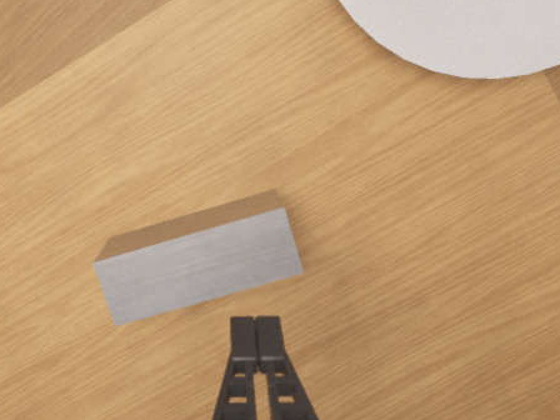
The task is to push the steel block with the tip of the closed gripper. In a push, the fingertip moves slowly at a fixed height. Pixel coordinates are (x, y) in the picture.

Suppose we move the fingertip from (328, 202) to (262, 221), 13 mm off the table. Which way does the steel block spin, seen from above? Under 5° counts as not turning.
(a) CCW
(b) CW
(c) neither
c
